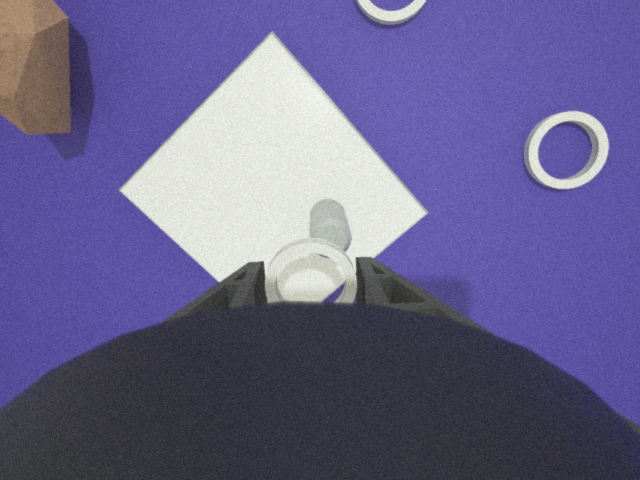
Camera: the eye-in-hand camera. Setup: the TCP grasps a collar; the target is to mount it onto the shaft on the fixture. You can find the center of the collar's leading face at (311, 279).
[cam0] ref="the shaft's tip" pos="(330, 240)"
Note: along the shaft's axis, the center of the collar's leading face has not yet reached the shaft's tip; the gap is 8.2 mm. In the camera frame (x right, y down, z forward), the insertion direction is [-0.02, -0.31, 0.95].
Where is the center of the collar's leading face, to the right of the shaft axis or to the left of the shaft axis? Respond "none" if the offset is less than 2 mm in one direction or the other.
left
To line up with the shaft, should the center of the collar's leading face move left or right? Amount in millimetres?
right, 7.5 mm
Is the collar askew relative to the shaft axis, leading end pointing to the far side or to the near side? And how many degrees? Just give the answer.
0.0 deg
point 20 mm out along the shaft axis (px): (333, 261)
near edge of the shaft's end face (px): (330, 225)
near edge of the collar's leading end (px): (308, 237)
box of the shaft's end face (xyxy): [315, 225, 346, 254]
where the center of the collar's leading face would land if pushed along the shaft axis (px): (311, 270)
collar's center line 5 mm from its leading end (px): (311, 285)
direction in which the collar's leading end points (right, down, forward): [-0.02, -0.31, 0.95]
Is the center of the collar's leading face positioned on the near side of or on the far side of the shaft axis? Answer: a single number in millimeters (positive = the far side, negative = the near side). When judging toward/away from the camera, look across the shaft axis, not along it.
10.7
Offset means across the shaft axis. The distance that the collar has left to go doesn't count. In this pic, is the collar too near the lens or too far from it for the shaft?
Too far
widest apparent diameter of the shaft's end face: 31 px
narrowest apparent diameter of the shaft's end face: 30 px
